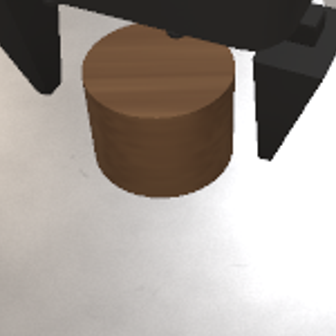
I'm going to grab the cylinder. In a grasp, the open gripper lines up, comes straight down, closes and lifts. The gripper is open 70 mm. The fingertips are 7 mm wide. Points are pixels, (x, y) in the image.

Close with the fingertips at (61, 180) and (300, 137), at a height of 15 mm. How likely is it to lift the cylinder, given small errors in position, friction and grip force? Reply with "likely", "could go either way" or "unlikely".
unlikely
